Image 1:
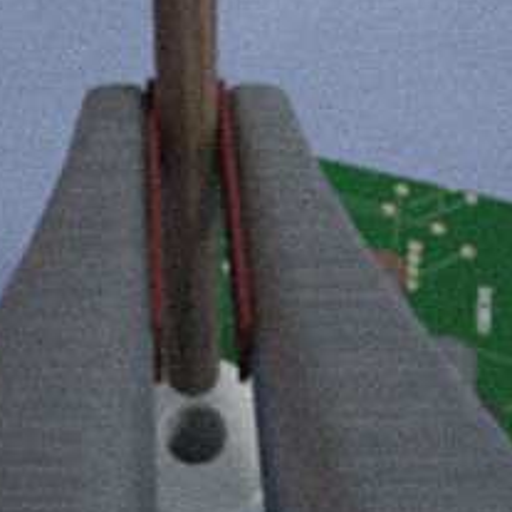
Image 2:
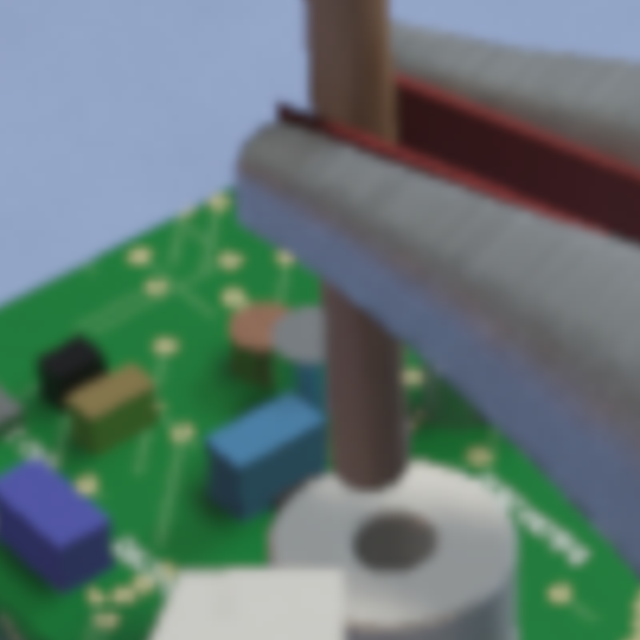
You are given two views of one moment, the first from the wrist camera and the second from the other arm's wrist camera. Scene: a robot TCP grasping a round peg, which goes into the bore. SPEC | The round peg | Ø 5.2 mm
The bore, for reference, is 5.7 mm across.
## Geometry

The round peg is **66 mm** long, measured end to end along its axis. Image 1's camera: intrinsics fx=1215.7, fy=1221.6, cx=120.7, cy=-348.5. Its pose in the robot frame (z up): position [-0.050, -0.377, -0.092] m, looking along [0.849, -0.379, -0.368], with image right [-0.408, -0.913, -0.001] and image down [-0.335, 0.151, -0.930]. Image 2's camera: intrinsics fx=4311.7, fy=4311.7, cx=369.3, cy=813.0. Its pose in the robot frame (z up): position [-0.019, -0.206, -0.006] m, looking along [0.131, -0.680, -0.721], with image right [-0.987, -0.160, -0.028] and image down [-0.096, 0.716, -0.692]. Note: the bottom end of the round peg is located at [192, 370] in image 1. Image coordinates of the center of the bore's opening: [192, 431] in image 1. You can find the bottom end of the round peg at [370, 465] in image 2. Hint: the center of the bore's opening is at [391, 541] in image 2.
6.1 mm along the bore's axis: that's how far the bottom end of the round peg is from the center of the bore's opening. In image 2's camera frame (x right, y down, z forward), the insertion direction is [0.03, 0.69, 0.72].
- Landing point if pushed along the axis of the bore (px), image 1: [190, 417]
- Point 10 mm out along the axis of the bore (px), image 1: [194, 354]
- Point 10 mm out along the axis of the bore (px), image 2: [388, 427]
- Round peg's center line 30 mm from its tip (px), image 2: [351, 106]

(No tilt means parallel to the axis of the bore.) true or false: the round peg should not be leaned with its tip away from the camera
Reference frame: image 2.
true

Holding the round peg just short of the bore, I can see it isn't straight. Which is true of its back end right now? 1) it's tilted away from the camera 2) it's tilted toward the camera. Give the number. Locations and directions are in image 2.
2
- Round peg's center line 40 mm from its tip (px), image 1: [184, 17]

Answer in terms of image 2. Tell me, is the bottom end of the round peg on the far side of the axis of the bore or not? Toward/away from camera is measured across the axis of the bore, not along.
Yes
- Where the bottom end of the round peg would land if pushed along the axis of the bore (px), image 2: [373, 534]
